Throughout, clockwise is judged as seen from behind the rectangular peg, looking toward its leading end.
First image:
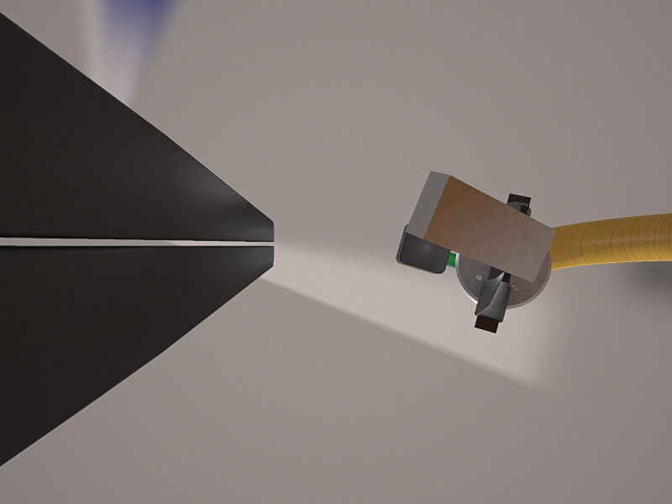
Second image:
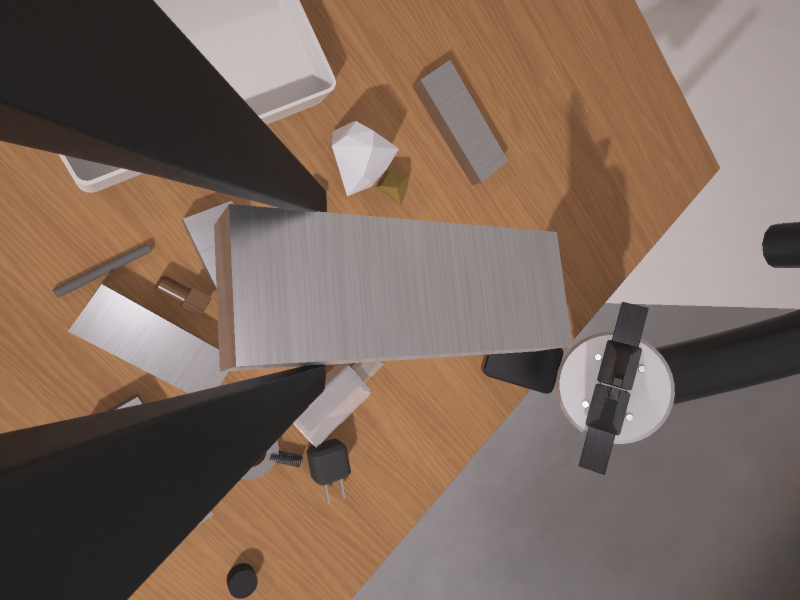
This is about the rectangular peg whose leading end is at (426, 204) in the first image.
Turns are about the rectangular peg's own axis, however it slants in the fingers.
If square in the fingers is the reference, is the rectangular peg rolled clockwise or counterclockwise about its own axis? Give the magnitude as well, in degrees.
counterclockwise, 11.4°
